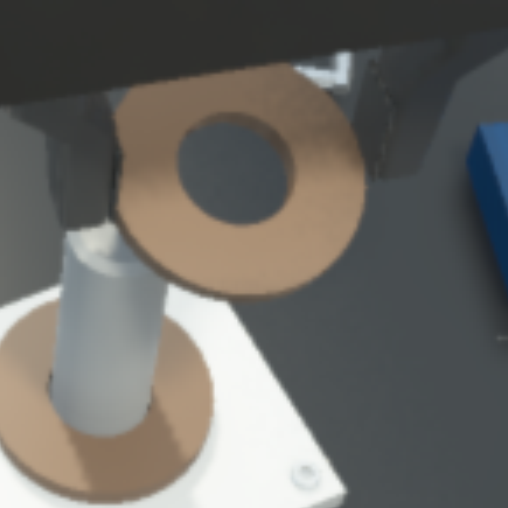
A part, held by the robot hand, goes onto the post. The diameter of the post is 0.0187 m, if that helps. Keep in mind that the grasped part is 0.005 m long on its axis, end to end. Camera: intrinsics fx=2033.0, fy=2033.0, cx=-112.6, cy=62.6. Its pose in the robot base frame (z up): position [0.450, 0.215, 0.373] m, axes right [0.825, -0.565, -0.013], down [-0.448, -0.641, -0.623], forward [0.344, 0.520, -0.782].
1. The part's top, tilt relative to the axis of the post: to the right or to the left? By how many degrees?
right, 10°

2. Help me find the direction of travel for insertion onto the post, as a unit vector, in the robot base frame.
[0.00, 0.00, -1.00]

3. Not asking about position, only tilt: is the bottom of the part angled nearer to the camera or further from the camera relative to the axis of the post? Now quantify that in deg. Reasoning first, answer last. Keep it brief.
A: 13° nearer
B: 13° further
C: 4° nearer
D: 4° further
Bottom at (228, 178)
10 mm back along its center line: (243, 157)
If it were straight, that would be at (235, 143)
The difference has a component of 11.2 px nearer to the camera
At about 4.91 px/mm, that's 11.2 / 4.91 = 2.3 mm
Its top leans asin(2.3 / 10) = 13° that way, so its bottom points further from the camera
Answer: B

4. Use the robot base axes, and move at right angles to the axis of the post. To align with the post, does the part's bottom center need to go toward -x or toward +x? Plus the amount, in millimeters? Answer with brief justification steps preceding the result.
Move to the right ≈ -16.0 mm, along [0.68, -0.73, 0.00]
Move further from the camera ≈ -7.1 mm, along [0.73, 0.68, 0.00]
x: -16.0 × 0.68 + -7.1 × 0.73 = -16.1 mm
Answer: -x, 16.1 mm

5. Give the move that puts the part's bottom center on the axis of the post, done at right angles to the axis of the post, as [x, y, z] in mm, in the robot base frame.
[-16.1, 6.9, 0.0]

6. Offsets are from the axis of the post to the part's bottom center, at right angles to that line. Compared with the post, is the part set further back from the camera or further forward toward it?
Further back

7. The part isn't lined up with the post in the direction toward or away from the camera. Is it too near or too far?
Too far

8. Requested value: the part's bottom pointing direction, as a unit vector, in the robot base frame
[0.06, 0.28, -0.96]

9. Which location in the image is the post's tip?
(122, 225)

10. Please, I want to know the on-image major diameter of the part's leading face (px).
263 px

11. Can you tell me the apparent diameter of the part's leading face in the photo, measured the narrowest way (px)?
233 px

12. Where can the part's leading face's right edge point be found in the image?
(354, 209)

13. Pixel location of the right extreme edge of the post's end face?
(167, 233)

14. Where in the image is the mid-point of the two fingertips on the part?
(234, 176)

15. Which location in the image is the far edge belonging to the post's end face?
(129, 188)

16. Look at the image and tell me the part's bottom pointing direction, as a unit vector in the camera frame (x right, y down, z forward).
[-0.10, 0.40, 0.91]

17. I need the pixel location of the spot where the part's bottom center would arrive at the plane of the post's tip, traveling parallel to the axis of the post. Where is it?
(222, 207)

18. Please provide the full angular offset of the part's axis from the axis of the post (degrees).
16°
